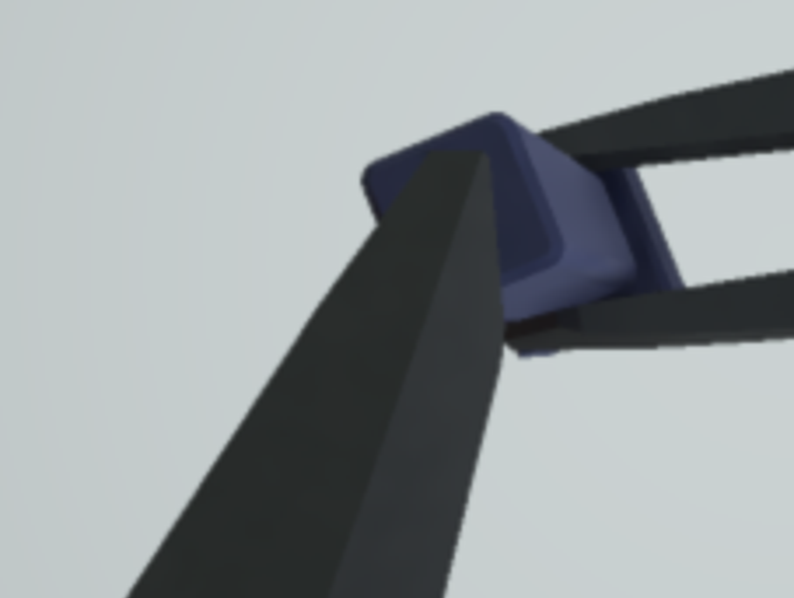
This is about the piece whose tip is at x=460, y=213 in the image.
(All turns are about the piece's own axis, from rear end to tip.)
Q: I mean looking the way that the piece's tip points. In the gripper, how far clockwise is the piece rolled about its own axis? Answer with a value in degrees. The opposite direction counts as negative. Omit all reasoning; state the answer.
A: 11

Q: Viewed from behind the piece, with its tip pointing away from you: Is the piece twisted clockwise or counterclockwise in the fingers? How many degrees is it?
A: Clockwise, 11°

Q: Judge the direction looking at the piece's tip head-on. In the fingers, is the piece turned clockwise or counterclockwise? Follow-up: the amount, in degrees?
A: Counterclockwise, 11°

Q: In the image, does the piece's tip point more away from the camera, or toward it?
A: Toward

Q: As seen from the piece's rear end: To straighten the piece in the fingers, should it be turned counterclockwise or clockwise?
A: Counterclockwise
